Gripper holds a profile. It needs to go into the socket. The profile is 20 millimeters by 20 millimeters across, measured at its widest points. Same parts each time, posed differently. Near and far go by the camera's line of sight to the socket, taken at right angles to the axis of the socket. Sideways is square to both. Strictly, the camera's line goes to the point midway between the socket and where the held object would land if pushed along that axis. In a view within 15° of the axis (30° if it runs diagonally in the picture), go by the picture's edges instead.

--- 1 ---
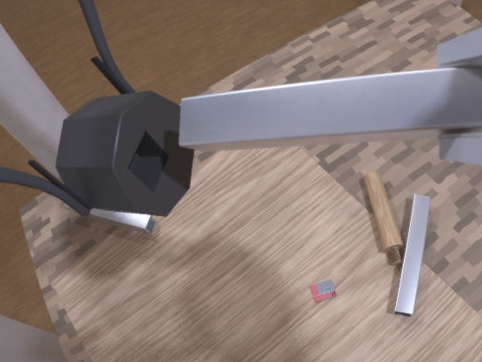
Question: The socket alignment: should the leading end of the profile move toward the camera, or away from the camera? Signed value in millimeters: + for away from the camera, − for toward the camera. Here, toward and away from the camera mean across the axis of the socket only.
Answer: 0.4

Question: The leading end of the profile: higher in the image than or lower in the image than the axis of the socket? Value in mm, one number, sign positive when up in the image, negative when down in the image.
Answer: 15.4

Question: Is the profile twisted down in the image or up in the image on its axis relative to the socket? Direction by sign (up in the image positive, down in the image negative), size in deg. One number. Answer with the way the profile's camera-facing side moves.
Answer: -28
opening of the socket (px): [149, 162]

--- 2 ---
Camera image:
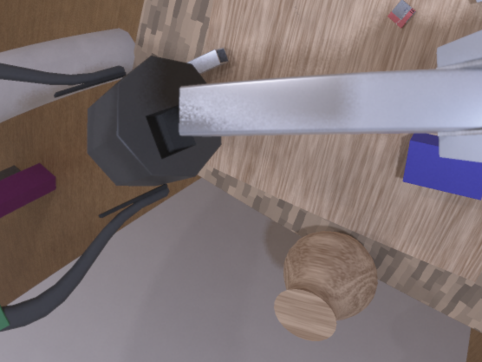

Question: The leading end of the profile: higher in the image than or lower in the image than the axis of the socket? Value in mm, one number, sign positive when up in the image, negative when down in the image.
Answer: 3.3

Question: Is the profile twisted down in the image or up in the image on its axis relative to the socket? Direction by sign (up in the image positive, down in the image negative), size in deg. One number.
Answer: 17
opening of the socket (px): [171, 130]

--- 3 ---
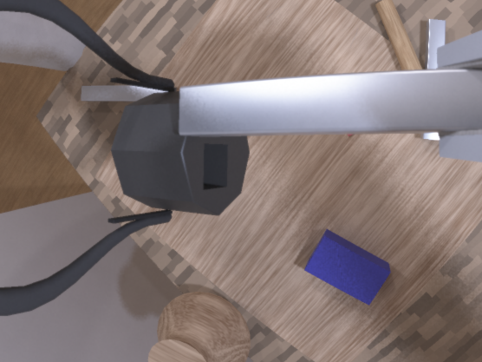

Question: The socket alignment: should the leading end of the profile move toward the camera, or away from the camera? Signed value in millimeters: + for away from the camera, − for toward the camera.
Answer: 21.1

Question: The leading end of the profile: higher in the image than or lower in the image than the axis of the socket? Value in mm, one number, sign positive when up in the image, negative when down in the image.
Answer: 23.6

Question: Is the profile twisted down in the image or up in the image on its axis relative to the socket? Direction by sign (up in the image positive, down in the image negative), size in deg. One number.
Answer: 0
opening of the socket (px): [216, 166]

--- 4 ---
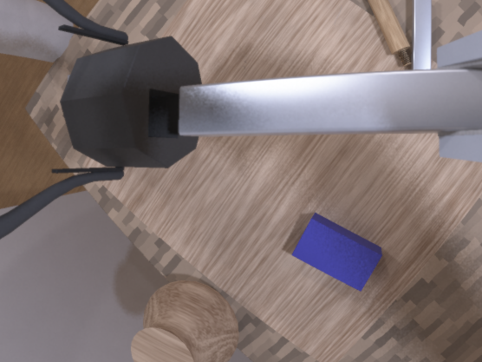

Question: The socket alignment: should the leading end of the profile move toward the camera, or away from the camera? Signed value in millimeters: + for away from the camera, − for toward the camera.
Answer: 0.0

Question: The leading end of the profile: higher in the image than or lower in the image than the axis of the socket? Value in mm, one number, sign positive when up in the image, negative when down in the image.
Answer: 0.0

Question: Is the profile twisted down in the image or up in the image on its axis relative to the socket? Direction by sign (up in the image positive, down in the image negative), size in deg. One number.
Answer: 0
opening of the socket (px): [164, 114]

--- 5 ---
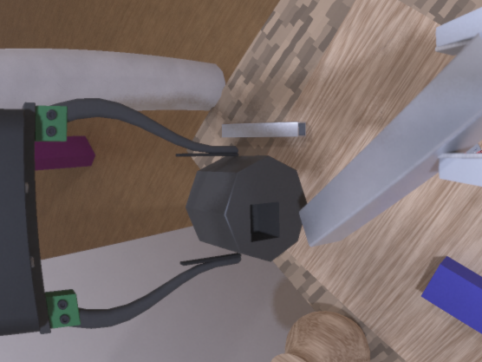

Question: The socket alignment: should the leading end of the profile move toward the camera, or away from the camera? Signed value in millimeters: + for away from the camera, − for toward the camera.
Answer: -10.7

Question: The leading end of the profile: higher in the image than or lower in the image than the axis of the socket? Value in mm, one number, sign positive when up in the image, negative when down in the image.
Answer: 2.3

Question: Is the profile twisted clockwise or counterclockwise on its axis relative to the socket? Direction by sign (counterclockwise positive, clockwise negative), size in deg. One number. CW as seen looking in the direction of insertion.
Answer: 0
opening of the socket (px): [265, 221]

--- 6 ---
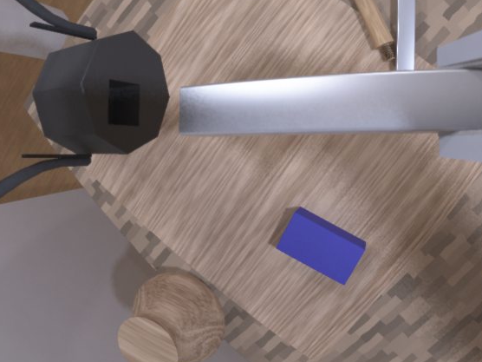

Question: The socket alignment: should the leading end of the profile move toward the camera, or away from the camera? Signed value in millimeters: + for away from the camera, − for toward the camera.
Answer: -2.2

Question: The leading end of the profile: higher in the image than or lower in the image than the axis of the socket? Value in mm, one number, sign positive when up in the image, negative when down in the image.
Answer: -6.5

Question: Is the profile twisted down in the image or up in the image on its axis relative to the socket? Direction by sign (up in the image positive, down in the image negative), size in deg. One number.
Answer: 0
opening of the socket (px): [124, 103]

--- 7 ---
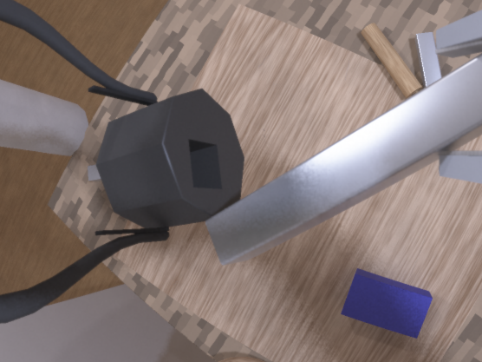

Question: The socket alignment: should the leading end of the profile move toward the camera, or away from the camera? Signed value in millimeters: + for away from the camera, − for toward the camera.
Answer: 2.2

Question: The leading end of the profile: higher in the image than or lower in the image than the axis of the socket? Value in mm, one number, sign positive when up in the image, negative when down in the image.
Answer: -33.8

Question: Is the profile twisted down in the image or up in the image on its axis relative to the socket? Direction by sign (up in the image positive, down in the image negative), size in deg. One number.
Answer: 0
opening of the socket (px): [205, 164]
